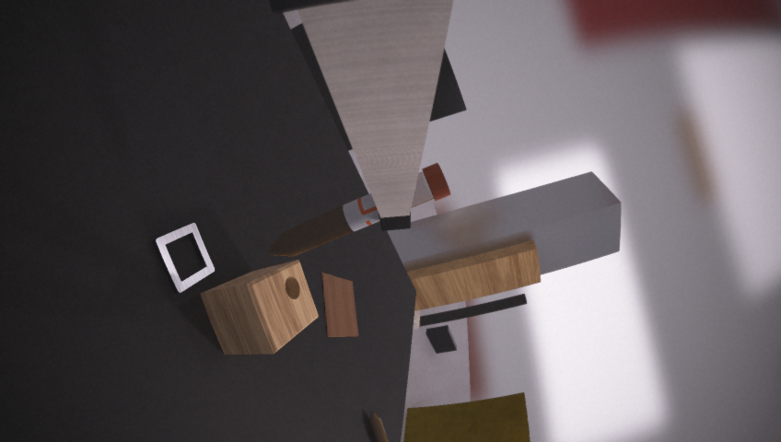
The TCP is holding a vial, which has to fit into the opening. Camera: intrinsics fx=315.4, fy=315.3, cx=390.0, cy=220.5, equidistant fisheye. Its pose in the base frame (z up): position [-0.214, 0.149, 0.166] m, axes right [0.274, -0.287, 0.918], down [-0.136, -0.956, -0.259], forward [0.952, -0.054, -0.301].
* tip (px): (270, 252)
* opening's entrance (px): (292, 287)
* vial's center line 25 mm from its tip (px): (311, 234)
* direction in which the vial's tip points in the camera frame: [-0.92, 0.37, 0.14]
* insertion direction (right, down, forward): [-0.92, 0.26, 0.30]
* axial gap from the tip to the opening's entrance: 15.3 mm
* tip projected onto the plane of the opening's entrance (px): (249, 258)
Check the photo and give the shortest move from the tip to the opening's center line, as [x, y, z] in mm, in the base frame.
[27.8, -26.0, 0.0]
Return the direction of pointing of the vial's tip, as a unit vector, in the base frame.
[-0.17, -0.10, -0.98]
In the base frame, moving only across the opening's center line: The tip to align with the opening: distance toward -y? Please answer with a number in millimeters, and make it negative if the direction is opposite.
26.0
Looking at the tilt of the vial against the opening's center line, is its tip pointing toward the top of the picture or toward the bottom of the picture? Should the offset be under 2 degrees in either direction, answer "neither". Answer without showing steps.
down
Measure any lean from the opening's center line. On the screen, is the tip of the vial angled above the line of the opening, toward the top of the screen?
No
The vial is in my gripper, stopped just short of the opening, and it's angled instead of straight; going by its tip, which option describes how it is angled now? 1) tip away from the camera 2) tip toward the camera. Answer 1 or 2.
2
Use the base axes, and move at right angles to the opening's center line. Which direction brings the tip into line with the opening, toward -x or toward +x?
+x
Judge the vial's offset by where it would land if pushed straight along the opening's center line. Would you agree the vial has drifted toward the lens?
Yes
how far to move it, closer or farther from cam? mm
farther, 31.0 mm
